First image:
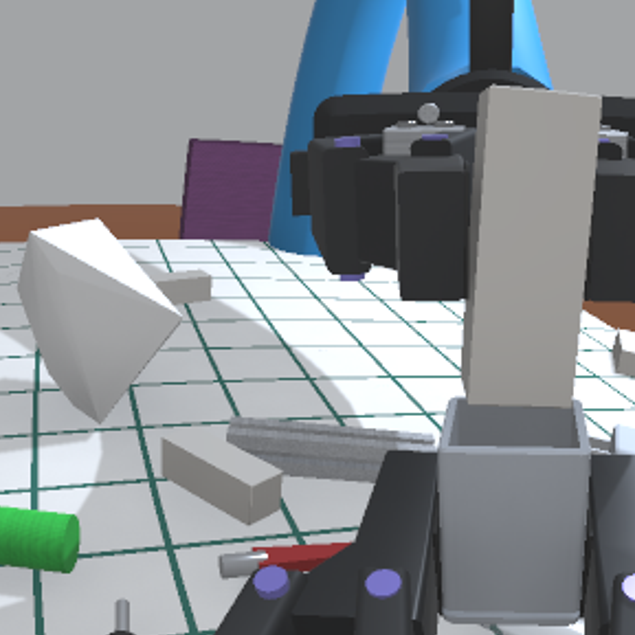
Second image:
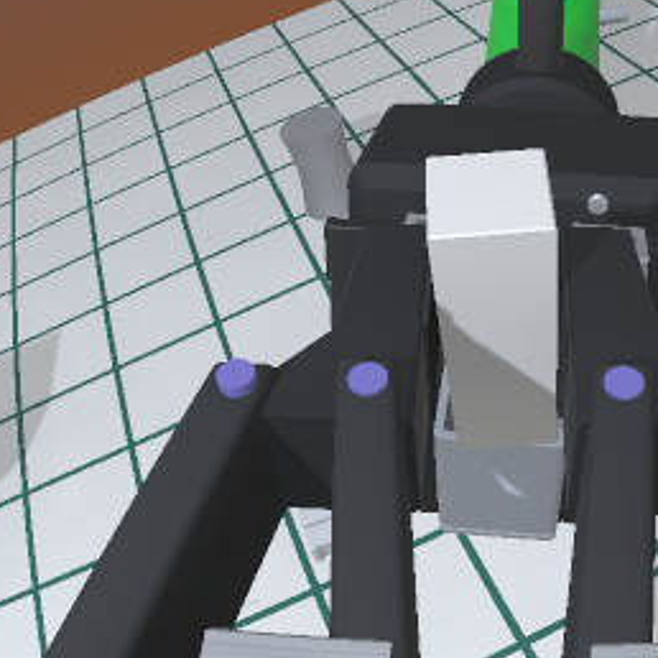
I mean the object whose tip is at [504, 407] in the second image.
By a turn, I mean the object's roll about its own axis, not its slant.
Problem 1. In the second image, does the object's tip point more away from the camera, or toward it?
away
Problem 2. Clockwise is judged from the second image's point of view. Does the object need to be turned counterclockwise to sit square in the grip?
no
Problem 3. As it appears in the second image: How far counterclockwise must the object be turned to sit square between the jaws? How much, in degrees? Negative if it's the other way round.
-4
